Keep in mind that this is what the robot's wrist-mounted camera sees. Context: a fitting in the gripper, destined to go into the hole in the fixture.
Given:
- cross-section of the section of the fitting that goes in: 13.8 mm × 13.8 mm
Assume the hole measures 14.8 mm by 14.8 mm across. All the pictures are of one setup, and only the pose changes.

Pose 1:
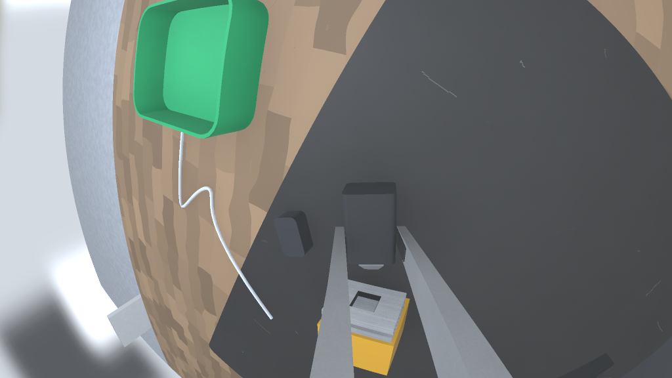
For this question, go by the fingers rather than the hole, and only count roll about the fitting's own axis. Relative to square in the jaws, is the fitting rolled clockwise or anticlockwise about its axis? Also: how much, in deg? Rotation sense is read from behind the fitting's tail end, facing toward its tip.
Clockwise, 10 degrees

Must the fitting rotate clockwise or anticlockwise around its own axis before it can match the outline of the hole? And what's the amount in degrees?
Clockwise, 14 degrees
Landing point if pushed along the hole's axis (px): (369, 294)
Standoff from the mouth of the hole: 22.3 mm

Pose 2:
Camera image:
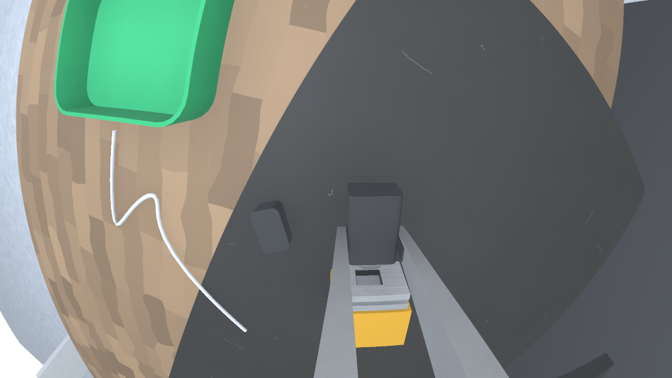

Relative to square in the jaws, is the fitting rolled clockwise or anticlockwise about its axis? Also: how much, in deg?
0 degrees

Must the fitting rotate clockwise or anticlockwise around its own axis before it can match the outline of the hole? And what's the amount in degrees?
0 degrees
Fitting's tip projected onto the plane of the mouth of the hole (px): (368, 277)
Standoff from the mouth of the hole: 9.0 mm

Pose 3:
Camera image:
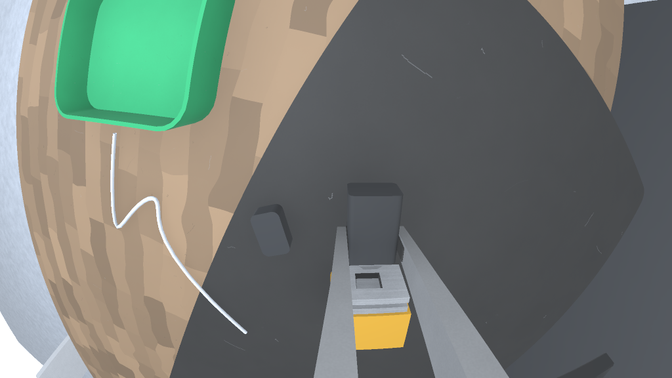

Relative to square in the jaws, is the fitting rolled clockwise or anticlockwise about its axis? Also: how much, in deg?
0 degrees

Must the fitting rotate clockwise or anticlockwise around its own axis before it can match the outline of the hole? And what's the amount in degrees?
0 degrees
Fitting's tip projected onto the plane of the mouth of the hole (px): (368, 280)
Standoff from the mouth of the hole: 11.3 mm

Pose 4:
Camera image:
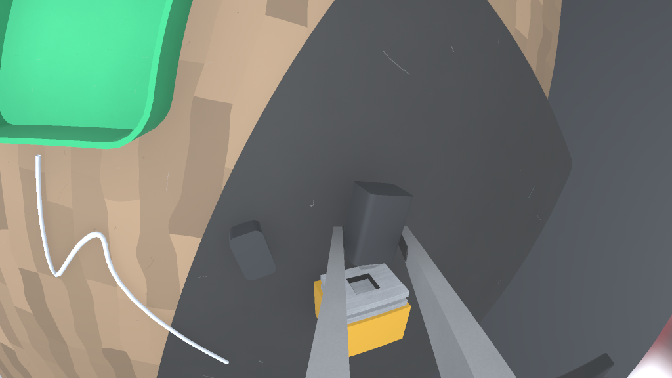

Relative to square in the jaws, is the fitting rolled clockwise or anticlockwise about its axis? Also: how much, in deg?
Anticlockwise, 22 degrees

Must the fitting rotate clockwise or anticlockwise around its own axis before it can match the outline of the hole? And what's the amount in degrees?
Clockwise, 1 degree
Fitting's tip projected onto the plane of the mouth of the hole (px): (362, 280)
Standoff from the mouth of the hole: 11.6 mm

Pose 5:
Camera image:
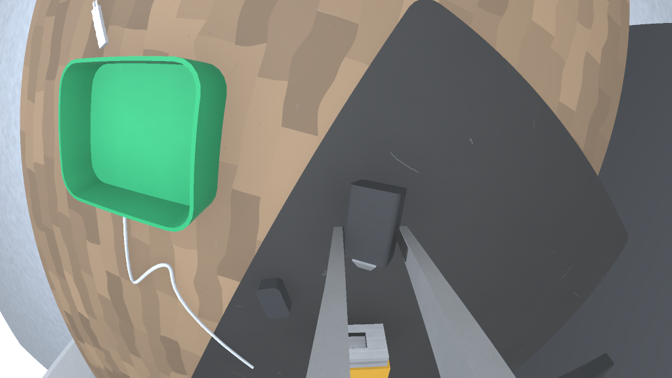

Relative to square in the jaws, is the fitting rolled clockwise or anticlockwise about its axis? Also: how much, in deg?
Clockwise, 24 degrees

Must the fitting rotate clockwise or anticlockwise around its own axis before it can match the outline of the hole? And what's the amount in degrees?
Anticlockwise, 25 degrees
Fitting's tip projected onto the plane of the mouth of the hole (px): (360, 342)
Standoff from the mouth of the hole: 69.8 mm

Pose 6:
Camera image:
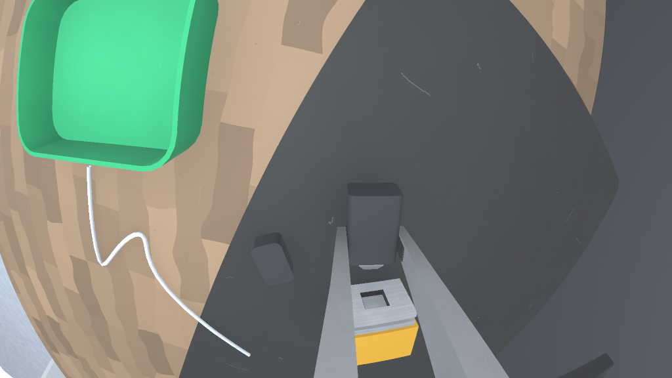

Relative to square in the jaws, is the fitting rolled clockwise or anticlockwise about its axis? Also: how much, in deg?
0 degrees

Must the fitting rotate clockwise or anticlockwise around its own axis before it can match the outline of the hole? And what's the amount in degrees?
Anticlockwise, 8 degrees
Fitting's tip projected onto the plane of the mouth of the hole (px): (367, 294)
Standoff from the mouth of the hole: 23.6 mm

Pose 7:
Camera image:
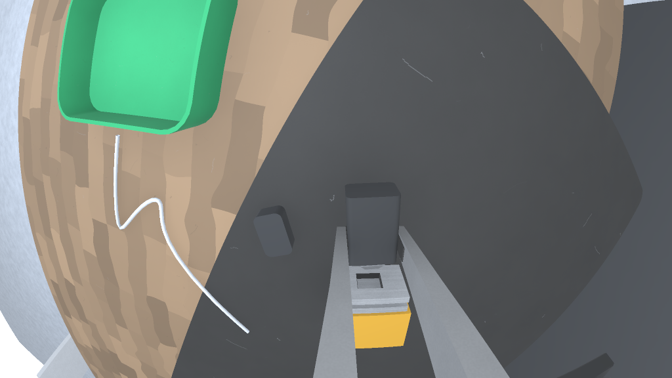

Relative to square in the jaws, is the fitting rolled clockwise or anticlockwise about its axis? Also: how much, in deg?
0 degrees

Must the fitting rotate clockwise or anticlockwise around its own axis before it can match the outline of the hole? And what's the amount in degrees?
0 degrees
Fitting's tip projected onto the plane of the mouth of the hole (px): (369, 282)
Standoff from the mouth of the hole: 13.4 mm

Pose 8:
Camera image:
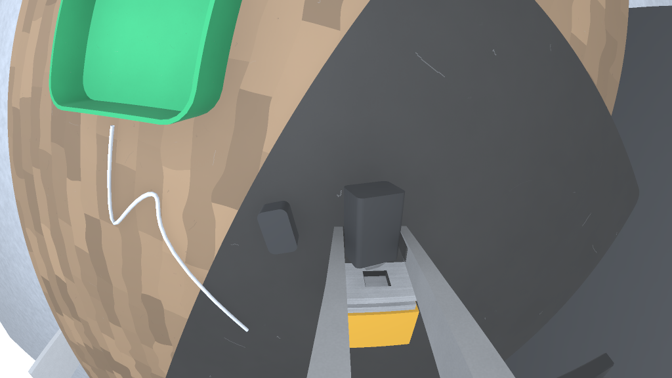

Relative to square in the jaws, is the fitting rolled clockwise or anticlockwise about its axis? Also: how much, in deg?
Anticlockwise, 20 degrees

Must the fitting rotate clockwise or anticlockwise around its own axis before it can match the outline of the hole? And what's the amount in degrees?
Clockwise, 19 degrees
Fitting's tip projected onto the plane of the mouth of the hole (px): (368, 278)
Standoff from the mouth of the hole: 10.0 mm
